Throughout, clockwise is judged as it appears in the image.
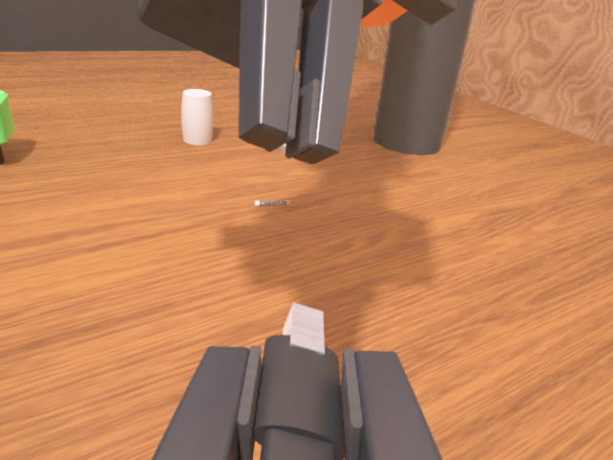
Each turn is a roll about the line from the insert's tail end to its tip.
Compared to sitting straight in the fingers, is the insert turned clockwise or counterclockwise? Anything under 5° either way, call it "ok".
Clockwise

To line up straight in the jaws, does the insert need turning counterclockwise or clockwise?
Counterclockwise
